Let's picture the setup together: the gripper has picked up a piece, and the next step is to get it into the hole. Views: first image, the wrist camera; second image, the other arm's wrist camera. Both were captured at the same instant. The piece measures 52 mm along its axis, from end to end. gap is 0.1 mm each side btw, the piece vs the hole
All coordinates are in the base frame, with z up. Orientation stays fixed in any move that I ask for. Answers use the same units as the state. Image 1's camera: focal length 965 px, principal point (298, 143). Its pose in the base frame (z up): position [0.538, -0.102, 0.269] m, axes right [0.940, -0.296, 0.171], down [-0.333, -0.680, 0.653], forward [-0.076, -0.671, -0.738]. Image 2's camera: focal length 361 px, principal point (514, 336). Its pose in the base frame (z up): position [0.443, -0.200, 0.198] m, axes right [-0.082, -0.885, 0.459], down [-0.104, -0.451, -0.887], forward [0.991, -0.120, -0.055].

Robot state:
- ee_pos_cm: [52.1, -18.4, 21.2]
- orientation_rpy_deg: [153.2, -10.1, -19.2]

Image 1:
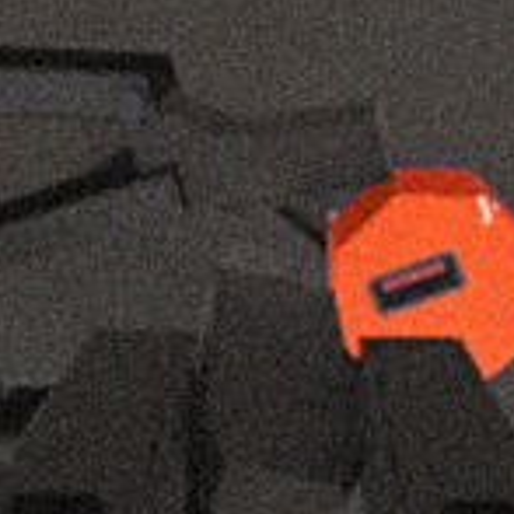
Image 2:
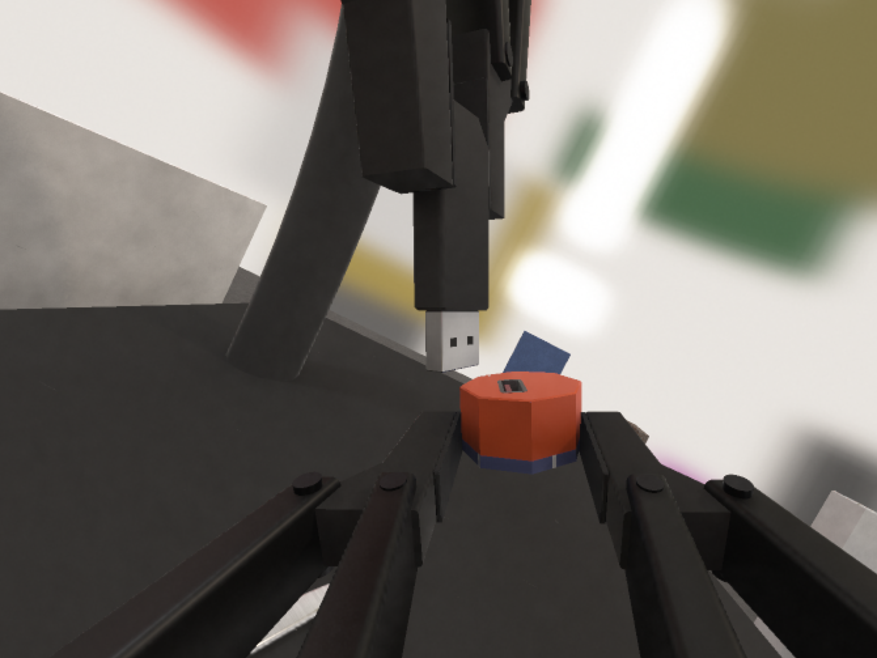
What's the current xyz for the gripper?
[52.1, -18.4, 21.2]
